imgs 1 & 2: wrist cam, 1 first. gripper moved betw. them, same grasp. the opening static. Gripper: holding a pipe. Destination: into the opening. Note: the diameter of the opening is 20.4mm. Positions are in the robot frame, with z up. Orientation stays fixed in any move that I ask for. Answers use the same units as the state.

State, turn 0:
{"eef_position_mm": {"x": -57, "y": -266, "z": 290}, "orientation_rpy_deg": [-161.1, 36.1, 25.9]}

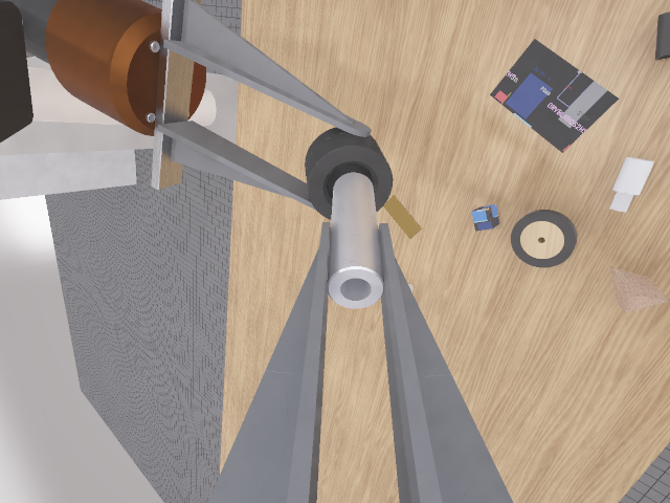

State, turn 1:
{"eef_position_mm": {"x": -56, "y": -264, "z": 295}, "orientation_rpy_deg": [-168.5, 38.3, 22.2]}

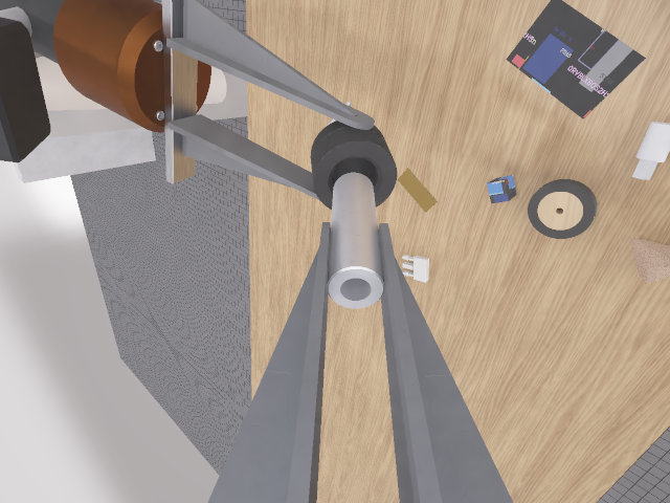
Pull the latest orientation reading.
[-168.5, 38.3, 22.2]
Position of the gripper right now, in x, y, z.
{"x": -56, "y": -264, "z": 295}
